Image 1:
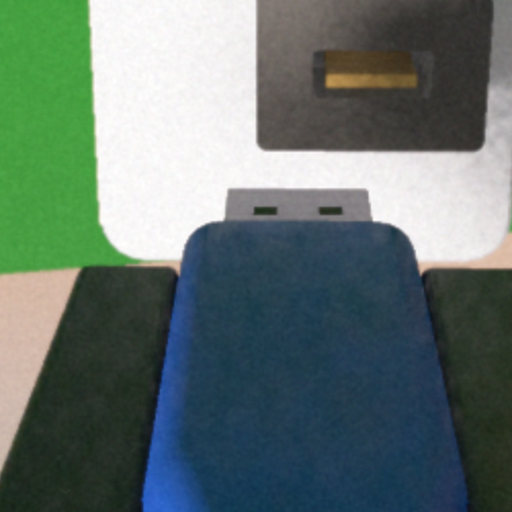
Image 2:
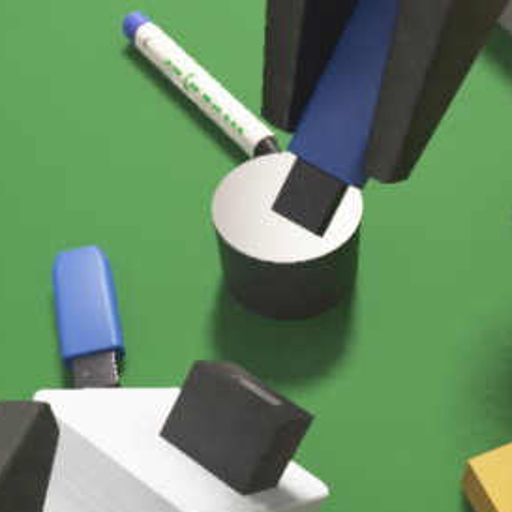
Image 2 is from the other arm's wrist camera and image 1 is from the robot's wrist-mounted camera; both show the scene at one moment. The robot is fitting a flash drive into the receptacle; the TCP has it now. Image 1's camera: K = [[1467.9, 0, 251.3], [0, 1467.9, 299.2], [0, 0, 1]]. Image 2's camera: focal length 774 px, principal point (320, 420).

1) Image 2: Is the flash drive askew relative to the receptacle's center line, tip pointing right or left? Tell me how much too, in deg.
0°

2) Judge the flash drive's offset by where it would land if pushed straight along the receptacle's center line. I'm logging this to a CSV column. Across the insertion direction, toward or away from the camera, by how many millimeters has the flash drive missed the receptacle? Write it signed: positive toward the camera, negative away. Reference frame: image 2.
-1.6

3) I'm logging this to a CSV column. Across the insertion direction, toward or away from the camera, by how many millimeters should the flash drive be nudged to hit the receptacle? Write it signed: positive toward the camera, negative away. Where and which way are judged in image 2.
1.6

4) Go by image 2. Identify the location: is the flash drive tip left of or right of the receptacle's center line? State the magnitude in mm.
8.4 mm left
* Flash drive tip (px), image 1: (297, 211)
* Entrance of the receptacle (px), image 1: (372, 74)
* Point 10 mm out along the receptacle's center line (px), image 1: (377, 102)
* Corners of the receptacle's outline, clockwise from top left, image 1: (312, 50), (433, 50), (431, 98), (312, 98)
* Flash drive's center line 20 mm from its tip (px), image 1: (299, 310)
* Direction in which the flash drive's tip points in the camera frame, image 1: [0.02, -0.41, 0.91]
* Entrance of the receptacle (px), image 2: (256, 389)
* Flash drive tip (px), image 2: (296, 224)
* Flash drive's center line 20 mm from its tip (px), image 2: (342, 134)
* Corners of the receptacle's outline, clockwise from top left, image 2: (228, 374), (239, 374), (283, 404), (273, 404)
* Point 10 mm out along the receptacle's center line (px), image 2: (277, 349)
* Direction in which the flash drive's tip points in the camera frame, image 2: [-0.47, 0.85, 0.24]
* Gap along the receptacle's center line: 35.0 mm
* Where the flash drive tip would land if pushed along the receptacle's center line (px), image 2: (222, 370)
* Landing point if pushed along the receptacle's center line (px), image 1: (294, 94)

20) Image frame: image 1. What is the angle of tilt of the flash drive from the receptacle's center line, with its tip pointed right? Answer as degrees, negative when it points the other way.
0
